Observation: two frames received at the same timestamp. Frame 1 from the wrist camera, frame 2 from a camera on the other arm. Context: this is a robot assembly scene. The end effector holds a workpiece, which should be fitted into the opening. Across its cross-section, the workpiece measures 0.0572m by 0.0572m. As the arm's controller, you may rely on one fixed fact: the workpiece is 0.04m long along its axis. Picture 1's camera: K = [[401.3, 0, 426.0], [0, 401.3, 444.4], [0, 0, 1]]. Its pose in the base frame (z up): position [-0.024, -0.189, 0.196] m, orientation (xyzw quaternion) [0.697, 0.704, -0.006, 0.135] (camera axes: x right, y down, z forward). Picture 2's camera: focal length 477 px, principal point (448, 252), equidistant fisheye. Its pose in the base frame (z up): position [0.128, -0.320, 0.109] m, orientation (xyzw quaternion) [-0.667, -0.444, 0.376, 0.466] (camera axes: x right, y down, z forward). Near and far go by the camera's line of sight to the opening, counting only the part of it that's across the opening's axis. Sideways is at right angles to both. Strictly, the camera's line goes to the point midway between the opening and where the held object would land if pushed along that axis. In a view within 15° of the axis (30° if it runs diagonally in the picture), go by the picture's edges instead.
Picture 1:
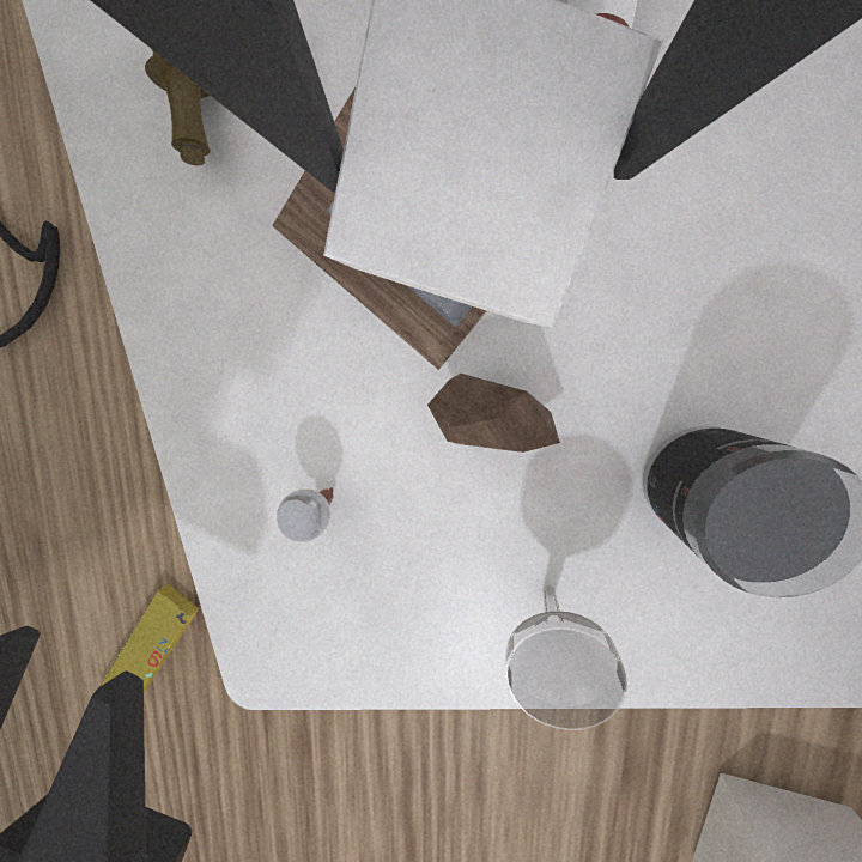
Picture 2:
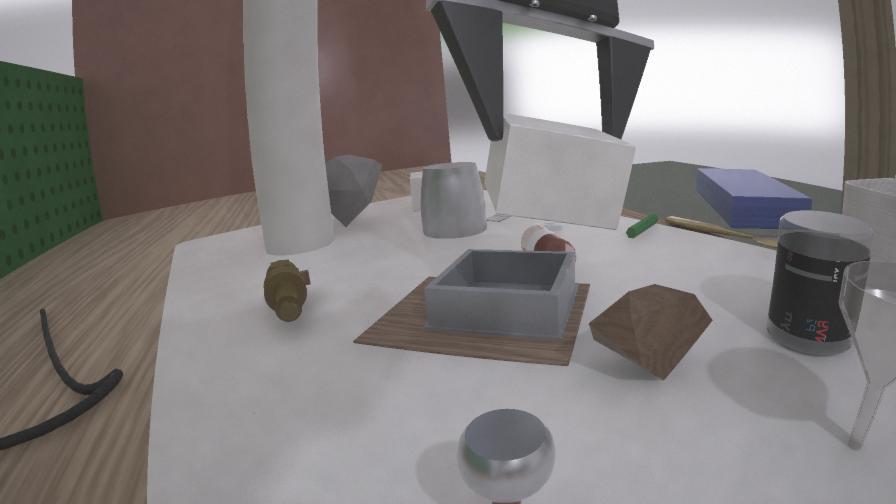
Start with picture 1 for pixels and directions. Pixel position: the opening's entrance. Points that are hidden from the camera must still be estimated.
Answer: (438, 188)
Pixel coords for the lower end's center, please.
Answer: (466, 200)
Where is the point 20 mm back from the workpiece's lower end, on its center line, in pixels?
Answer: (472, 182)
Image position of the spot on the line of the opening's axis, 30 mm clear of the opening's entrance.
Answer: (422, 148)
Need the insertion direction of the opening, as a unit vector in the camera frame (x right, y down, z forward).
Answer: [0.20, -0.18, 0.96]
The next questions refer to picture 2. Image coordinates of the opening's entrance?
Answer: (506, 268)
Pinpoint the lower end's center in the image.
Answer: (545, 204)
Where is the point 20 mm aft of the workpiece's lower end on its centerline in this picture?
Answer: (552, 165)
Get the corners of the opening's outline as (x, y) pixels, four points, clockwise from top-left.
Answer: (435, 285), (471, 251), (567, 253), (550, 290)
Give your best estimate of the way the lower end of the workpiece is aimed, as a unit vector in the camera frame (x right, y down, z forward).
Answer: [-0.13, 0.92, 0.37]
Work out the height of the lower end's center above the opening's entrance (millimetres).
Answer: 36.1
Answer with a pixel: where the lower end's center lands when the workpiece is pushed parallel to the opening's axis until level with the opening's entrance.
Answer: (547, 272)
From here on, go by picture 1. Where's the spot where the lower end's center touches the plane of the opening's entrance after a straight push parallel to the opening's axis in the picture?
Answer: (476, 237)
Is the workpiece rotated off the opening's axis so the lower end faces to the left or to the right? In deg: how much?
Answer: 6° left
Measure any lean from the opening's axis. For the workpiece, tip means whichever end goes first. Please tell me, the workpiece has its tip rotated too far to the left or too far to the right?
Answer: Too far to the left.
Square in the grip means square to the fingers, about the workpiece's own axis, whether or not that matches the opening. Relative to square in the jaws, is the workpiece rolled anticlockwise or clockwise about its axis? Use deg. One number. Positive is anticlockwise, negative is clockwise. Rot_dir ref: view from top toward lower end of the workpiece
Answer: -18
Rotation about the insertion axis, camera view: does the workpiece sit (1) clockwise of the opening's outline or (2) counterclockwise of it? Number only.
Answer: 2
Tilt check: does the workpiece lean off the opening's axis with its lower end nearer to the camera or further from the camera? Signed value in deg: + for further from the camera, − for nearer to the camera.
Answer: +12
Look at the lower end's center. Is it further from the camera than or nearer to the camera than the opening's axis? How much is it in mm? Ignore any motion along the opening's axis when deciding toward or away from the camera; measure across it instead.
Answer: 22.8 mm nearer
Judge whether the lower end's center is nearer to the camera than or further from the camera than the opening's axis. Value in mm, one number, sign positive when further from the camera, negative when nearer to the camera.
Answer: -22.8
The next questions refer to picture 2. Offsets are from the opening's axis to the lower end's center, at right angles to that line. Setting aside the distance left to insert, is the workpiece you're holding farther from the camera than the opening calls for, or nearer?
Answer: Nearer
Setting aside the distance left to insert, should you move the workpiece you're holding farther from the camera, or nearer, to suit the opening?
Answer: Farther
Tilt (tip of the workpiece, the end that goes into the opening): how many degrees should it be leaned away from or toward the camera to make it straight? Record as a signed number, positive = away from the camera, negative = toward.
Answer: -3°
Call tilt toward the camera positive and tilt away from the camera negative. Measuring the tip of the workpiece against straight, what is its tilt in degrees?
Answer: -3°
